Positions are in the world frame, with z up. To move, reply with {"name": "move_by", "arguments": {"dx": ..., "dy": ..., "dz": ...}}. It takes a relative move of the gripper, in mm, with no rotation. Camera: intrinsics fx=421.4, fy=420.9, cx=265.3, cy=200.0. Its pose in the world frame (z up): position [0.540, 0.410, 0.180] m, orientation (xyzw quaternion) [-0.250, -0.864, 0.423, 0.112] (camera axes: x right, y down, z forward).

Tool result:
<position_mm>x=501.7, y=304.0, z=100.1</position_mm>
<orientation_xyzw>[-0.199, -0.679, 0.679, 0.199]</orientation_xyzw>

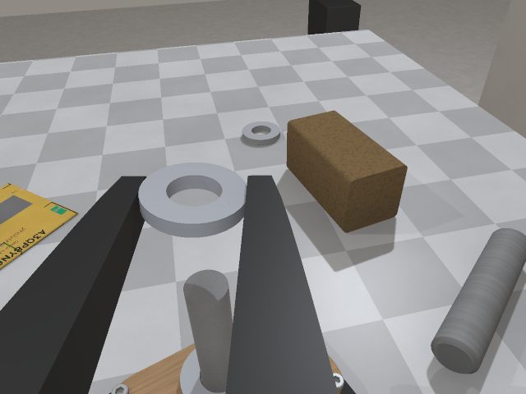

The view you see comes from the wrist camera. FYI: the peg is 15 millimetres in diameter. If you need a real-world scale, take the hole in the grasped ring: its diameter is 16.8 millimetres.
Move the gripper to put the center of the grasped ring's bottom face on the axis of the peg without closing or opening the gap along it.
{"name": "move_by", "arguments": {"dx": 3.6, "dy": 8.9, "dz": 0.0}}
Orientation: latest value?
[-0.199, -0.679, 0.679, 0.199]
